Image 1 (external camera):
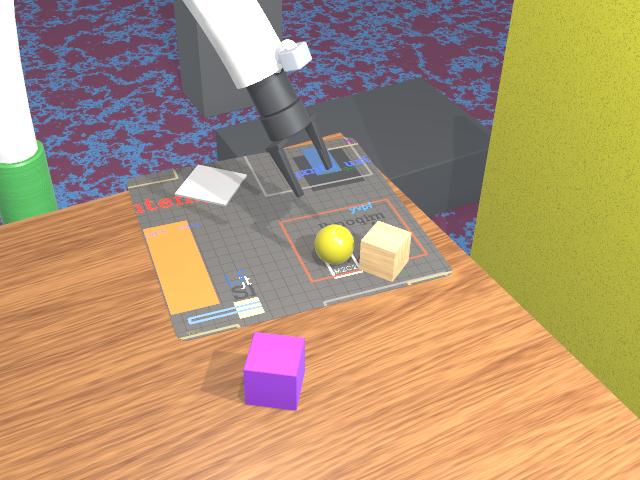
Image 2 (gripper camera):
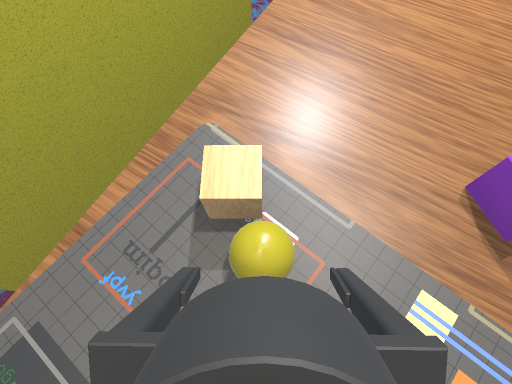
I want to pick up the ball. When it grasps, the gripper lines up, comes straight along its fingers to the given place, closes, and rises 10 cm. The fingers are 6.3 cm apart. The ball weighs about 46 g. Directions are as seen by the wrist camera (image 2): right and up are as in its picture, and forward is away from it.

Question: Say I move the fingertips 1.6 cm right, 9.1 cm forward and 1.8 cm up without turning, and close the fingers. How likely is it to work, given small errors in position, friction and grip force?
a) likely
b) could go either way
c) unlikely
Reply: c

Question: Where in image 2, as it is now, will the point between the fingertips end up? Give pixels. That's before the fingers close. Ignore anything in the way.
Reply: (282, 218)

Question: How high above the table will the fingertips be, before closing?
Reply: 4.2 cm
